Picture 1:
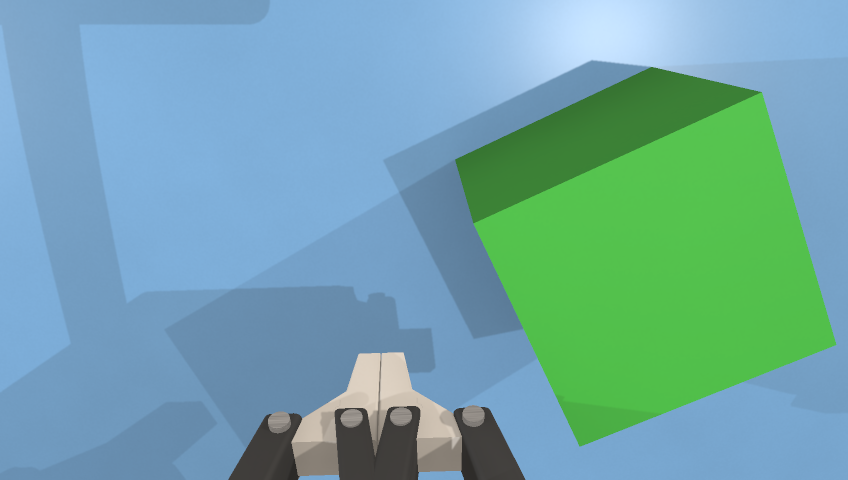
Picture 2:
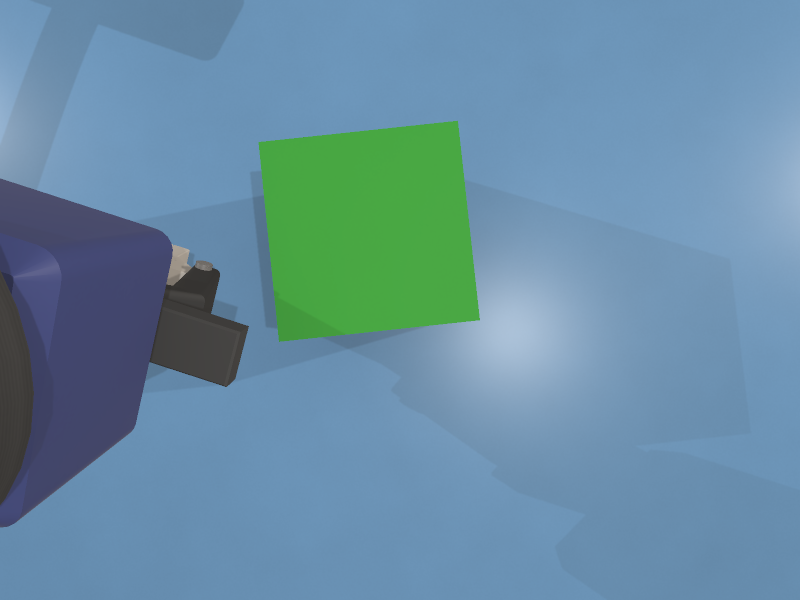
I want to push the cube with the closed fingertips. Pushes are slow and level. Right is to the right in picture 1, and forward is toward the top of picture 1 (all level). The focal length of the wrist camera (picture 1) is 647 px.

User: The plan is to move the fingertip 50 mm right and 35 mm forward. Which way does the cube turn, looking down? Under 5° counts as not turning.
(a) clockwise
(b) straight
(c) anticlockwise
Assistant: a
